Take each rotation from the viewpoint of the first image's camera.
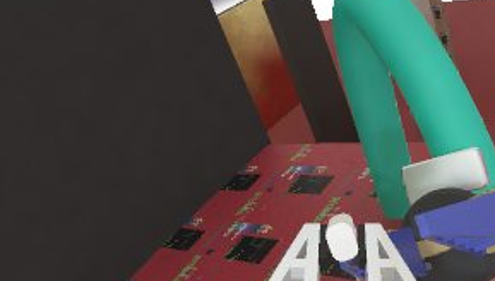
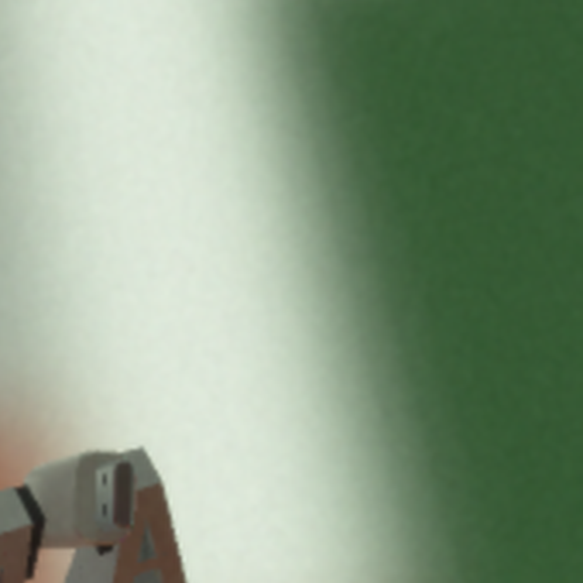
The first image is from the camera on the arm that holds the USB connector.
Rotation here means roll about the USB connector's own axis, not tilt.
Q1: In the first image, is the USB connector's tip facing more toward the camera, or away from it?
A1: away
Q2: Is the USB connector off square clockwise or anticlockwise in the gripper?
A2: anticlockwise
